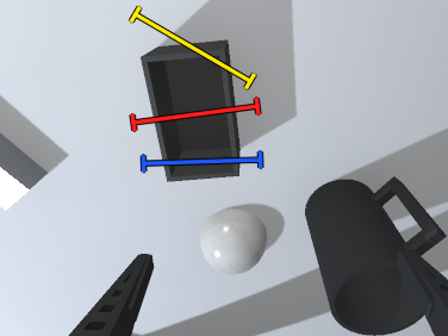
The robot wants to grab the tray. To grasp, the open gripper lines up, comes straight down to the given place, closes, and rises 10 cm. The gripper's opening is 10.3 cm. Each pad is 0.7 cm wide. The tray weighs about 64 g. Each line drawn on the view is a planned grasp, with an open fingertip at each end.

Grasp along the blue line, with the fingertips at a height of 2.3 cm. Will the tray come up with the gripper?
Yes
